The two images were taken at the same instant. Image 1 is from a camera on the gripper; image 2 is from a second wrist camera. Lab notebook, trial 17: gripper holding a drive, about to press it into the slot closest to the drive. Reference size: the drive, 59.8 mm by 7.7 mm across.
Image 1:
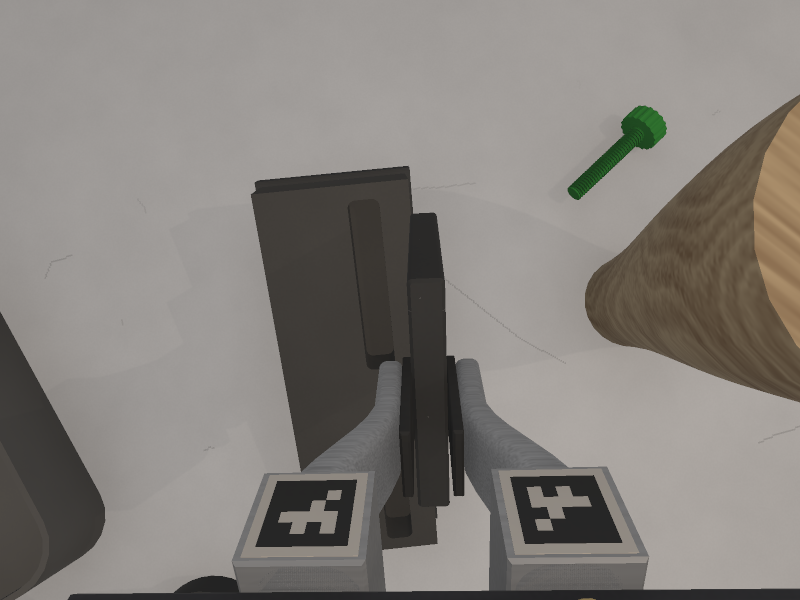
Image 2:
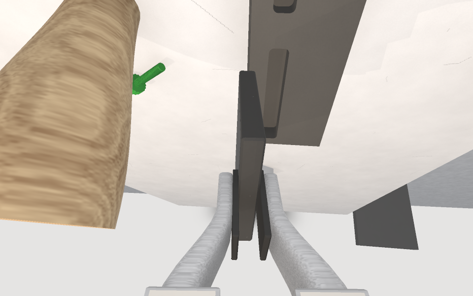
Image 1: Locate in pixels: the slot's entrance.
(372, 289)
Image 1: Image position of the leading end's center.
(426, 307)
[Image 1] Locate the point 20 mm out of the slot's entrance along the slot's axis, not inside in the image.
(373, 308)
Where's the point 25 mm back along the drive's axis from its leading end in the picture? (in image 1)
(428, 345)
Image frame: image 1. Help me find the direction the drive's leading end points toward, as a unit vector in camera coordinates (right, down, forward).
[0.04, -0.41, 0.91]
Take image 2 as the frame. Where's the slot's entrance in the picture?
(273, 99)
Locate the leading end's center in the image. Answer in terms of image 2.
(243, 123)
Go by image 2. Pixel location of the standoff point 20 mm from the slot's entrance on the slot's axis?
(274, 119)
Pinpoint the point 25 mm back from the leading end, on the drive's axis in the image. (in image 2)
(245, 152)
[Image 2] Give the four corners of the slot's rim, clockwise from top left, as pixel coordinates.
(269, 48), (289, 48), (276, 138), (261, 137)
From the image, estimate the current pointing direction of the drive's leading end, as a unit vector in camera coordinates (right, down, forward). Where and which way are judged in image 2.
[0.00, -0.64, 0.77]
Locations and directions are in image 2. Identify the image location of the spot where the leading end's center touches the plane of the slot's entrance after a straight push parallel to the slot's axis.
(246, 99)
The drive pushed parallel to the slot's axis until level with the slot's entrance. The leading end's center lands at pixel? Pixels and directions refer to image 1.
(419, 283)
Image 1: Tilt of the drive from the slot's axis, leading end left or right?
Right
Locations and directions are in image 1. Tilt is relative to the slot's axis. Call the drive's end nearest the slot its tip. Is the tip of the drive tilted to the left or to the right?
The tip is tilted to the right.
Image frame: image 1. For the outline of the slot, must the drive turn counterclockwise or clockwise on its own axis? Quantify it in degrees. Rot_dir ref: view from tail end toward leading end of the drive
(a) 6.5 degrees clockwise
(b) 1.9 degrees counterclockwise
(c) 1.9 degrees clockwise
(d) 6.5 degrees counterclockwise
b
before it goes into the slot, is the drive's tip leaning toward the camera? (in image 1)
yes
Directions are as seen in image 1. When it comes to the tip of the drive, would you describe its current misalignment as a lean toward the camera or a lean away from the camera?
Toward
